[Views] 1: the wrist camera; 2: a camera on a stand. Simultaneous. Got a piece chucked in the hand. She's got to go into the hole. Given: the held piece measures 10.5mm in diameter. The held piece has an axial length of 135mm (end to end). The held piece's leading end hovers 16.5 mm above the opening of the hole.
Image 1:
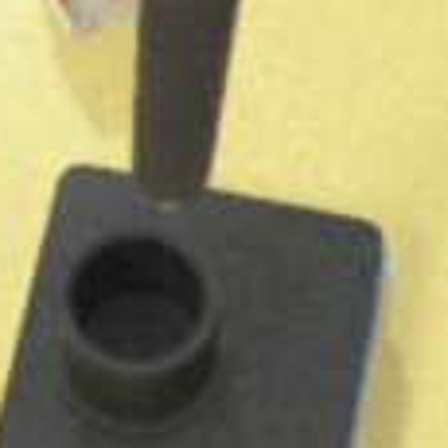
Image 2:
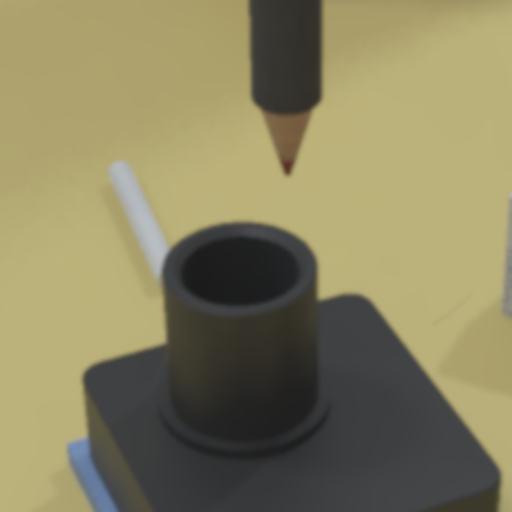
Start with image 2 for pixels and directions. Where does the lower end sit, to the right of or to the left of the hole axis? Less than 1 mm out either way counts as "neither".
Right

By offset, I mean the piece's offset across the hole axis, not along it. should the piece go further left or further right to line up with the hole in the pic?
further left
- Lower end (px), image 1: [166, 207]
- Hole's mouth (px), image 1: [137, 294]
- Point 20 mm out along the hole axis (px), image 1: [136, 242]
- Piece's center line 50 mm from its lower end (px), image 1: [185, 34]
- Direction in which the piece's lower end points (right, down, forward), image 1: [-0.04, 0.28, 0.96]
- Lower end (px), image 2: [287, 174]
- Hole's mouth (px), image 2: [239, 265]
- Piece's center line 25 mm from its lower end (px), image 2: [286, 31]
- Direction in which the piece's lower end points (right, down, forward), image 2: [-0.02, 0.77, 0.64]
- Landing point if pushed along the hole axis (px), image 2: [289, 263]
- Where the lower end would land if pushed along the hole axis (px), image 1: [166, 251]
